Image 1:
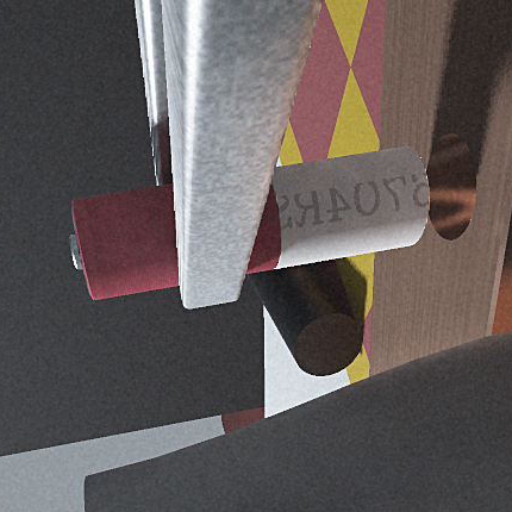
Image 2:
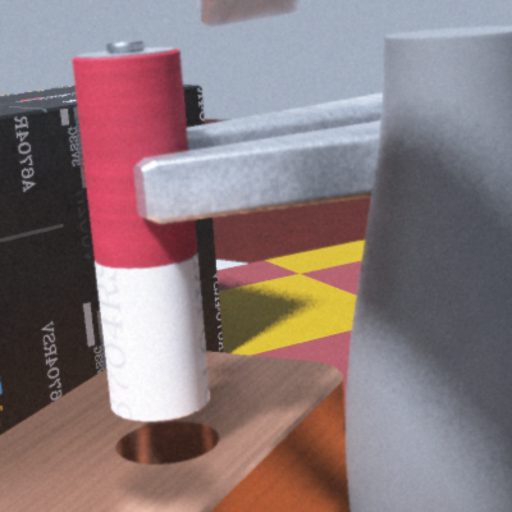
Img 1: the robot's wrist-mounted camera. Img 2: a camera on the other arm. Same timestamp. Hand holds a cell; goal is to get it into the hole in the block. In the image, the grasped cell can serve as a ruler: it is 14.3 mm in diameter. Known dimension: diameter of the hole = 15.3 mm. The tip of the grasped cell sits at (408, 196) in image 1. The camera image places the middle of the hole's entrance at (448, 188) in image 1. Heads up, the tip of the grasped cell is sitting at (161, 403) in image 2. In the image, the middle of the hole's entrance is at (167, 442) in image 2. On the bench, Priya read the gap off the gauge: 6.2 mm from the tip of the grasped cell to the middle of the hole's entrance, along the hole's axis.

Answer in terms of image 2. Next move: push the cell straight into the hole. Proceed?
Yes. It's lined up and straight, so push it straight in.
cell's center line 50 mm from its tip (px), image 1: (81, 251)
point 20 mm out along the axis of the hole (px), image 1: (321, 209)
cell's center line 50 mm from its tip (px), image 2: (125, 52)
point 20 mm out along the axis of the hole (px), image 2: (154, 312)
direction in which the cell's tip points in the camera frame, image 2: [0.07, 0.96, 0.28]
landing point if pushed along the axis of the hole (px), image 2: (165, 442)
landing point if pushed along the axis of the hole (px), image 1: (447, 190)
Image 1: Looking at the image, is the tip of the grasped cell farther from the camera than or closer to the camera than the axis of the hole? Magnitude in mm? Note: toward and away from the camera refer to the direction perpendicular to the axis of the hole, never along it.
farther, 0.4 mm
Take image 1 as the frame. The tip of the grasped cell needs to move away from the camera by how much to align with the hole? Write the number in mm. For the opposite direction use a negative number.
-0.4
